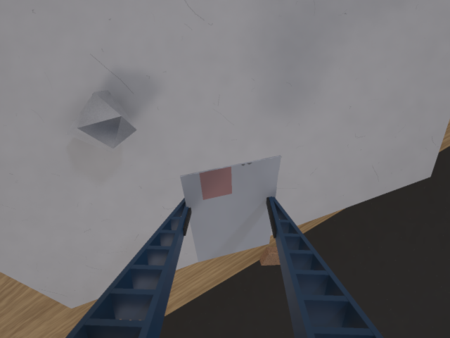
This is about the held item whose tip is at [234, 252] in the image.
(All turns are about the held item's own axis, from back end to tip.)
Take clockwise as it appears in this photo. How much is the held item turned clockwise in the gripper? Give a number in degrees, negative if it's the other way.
-16
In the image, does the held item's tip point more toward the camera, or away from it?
away
